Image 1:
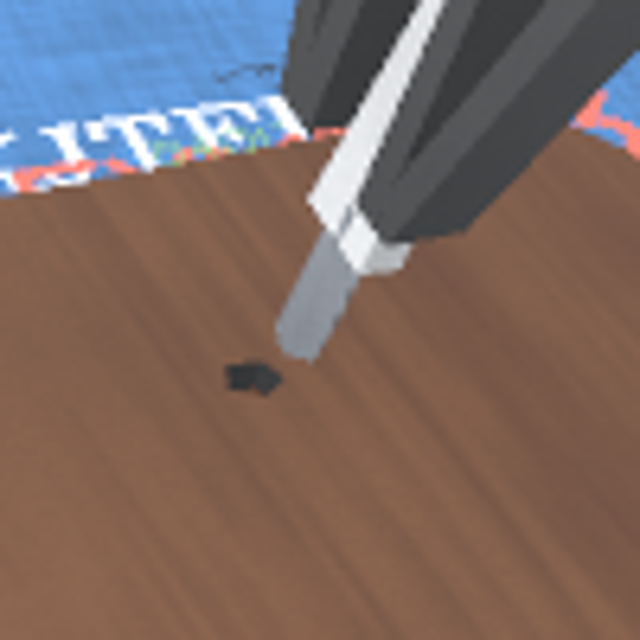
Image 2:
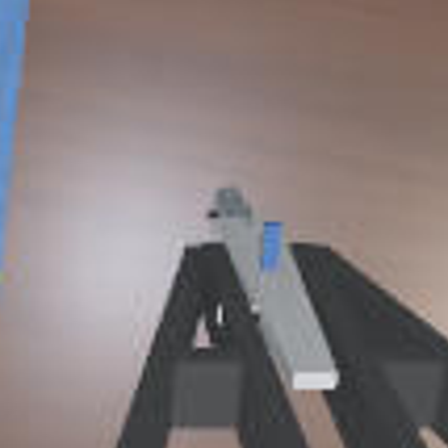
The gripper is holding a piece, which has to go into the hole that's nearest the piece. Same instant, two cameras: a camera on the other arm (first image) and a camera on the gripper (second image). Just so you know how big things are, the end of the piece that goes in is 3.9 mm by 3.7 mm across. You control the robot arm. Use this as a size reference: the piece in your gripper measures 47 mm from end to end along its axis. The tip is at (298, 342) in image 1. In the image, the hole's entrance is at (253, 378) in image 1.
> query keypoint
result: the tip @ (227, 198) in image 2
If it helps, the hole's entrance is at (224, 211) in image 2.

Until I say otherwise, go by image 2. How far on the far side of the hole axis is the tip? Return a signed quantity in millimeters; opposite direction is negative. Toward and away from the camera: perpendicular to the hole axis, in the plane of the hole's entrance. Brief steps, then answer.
Image 2: tip at (227, 198), hole at (224, 211)
Image 1: tip at (298, 342), hole at (253, 378)
Let g be the gap along the axis, d the offset away from image 2's camera, and s the offset to the right in image 2
s ≈ 0.3 mm
In image 2 it looks -1.7 mm out along the axis: 0.48 g + 0.88 d = -1.7
In image 1 it looks 2.9 mm out along the axis: 0.82 g - 0.31 d - 0.48 s = 2.9
Solving: g = 2.5 mm, d = -3.3 mm
Answer: -3.3
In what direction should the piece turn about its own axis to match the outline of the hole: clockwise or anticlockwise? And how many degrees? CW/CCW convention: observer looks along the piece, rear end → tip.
Hard to tell from this view: somewhere between 28 deg clockwise and 4 deg anticlockwise. A closer look or another angle would help.
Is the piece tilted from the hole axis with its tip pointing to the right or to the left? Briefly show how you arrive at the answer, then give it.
Tip at (227, 198)
30 mm back along its center line: (276, 301)
If it were straight, that would be at (209, 329)
The difference has a component of 62.7 px to the right
At about 9.68 px/mm, that's 62.7 / 9.68 = 6.5 mm
Its rear end leans asin(6.5 / 30) = 13° that way, so its tip points to the left
Answer: left
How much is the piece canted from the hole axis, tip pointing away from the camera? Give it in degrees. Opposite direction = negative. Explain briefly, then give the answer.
Tip at (227, 198)
30 mm back along its center line: (276, 301)
If it were straight, that would be at (209, 329)
The difference has a component of 32.6 px nearer to the camera
At about 7.99 px/mm, that's 32.6 / 7.99 = 4.1 mm
Its rear end leans asin(4.1 / 30) = 8° that way, so its tip points further from the camera
Answer: 8
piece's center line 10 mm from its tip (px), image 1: (350, 241)
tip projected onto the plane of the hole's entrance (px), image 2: (229, 189)
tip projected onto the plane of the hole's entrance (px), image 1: (294, 370)
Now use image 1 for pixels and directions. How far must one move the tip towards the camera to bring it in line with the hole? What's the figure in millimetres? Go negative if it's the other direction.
1.6
